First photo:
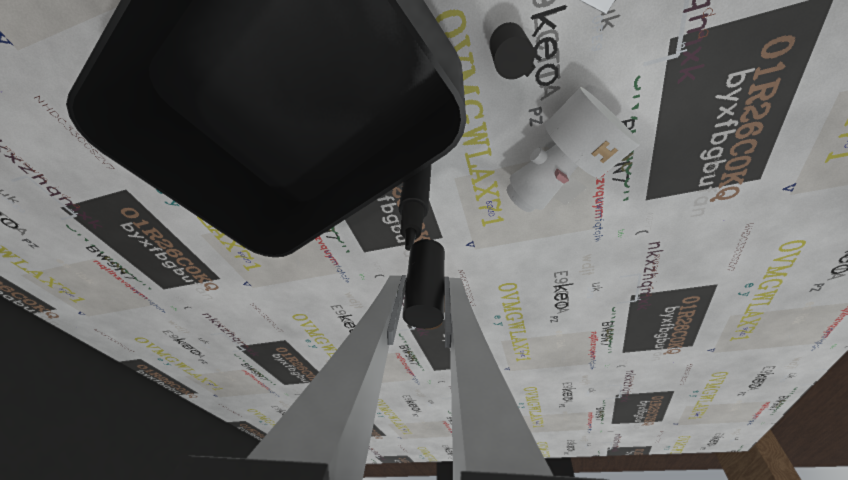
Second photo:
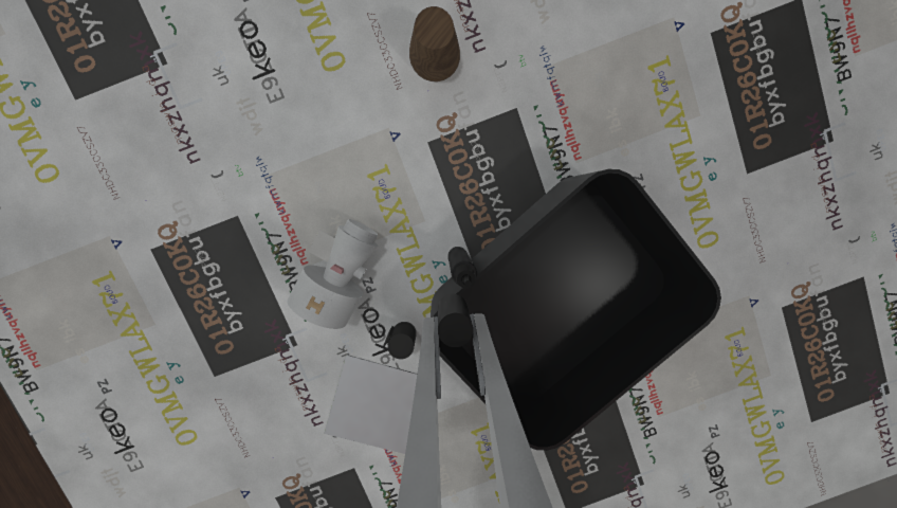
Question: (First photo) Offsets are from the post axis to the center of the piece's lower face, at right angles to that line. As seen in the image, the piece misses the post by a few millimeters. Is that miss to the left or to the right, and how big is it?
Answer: To the right, 8.2 mm

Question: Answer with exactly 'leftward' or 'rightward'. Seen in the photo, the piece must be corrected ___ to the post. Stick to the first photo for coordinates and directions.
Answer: leftward

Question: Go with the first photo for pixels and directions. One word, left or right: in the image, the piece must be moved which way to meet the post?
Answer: left

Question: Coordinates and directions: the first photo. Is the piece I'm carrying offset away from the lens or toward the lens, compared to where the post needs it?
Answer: It's offset toward the lens.

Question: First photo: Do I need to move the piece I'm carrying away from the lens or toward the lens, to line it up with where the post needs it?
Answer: I need to move it away from the lens.
